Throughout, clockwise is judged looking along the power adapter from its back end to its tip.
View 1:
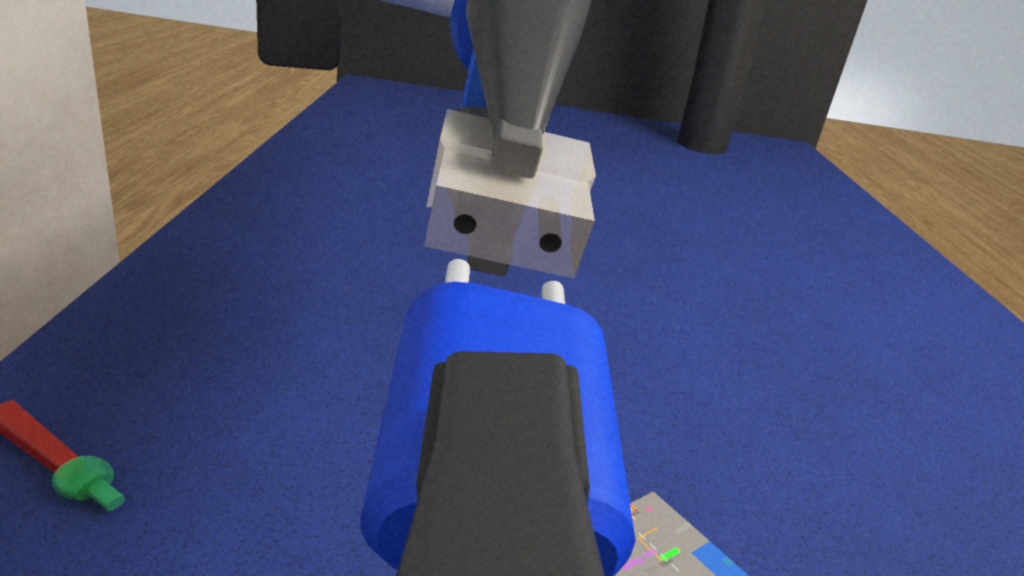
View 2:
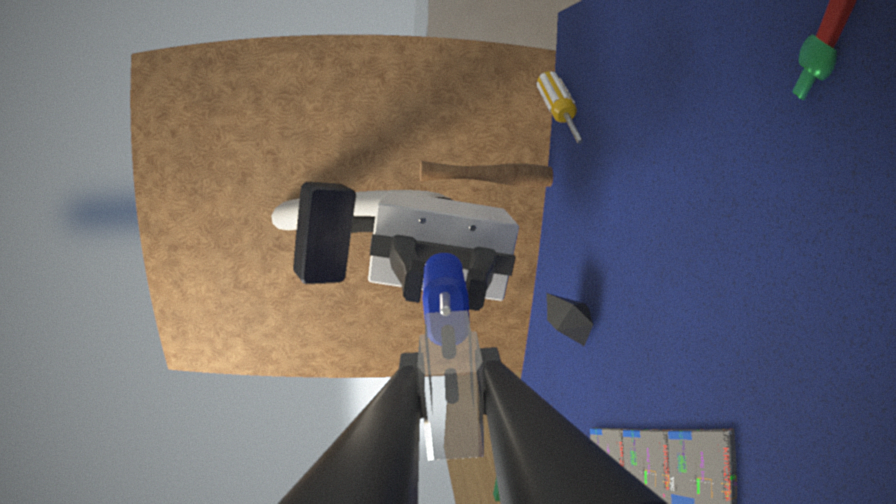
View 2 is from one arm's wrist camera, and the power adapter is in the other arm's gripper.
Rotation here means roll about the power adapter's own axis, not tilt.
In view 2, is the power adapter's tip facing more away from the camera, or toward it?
toward
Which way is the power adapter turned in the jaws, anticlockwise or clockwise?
clockwise
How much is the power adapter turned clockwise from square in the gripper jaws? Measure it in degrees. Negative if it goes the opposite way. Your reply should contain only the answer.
14
